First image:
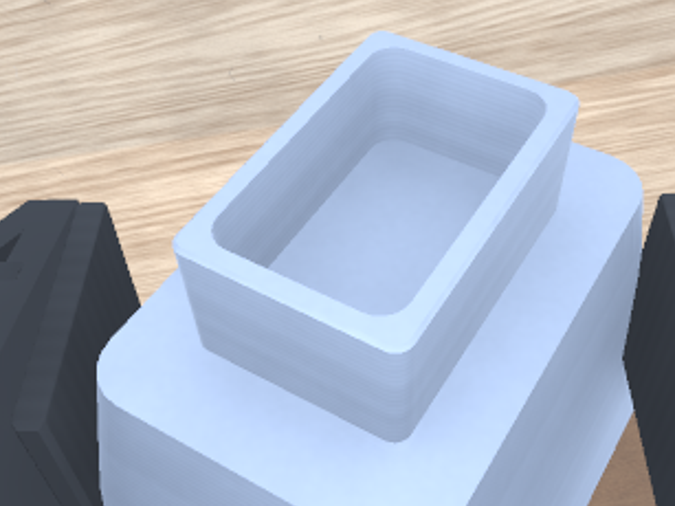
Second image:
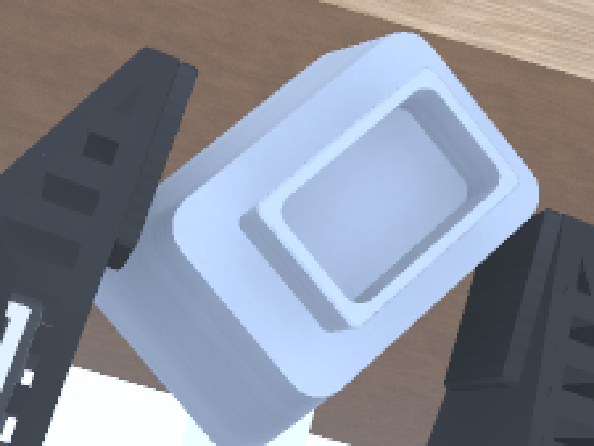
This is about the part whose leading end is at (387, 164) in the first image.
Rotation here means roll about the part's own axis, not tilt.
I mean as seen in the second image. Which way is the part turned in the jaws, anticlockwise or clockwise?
Clockwise
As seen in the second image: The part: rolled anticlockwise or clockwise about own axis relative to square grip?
Clockwise
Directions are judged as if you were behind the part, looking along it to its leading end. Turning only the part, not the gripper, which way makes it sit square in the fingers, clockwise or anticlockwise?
Clockwise
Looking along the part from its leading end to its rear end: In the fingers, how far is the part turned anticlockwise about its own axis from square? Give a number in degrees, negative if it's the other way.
-31
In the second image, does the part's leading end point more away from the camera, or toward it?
Toward
